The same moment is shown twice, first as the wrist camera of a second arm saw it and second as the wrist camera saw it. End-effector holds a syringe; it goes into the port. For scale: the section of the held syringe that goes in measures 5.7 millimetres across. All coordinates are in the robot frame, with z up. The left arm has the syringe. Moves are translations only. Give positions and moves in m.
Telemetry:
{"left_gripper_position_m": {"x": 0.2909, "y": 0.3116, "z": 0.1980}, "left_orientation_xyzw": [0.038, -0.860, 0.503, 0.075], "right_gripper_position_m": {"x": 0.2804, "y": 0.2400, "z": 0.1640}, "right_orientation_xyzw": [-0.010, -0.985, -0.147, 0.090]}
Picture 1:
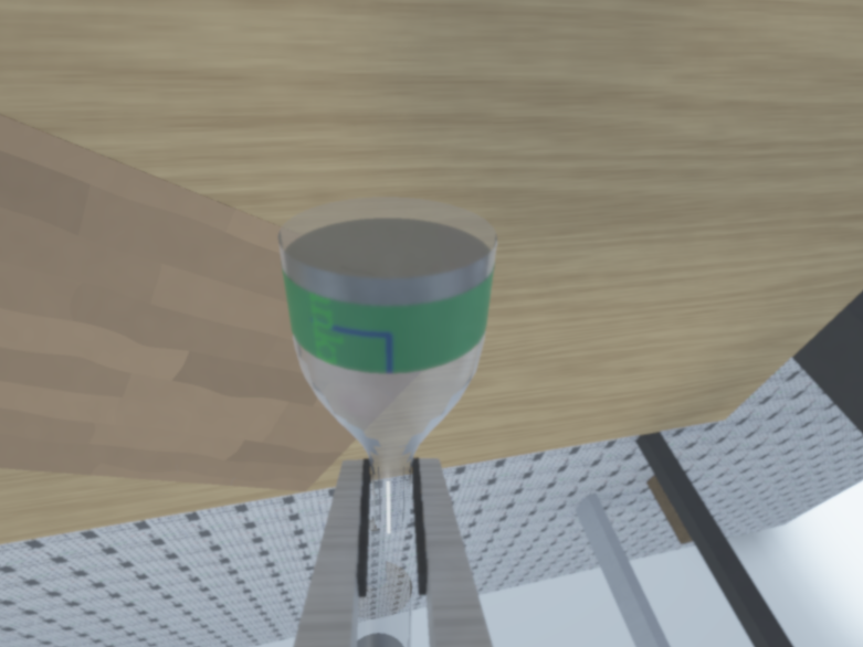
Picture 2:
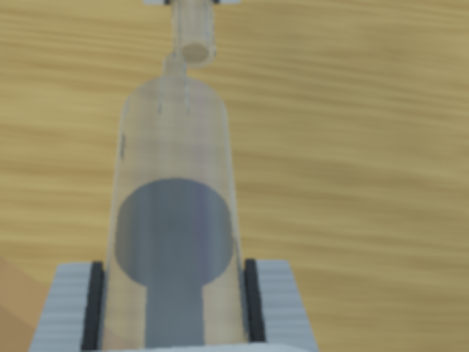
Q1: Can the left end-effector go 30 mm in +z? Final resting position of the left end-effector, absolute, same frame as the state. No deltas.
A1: {"x": 0.2909, "y": 0.3116, "z": 0.2280}
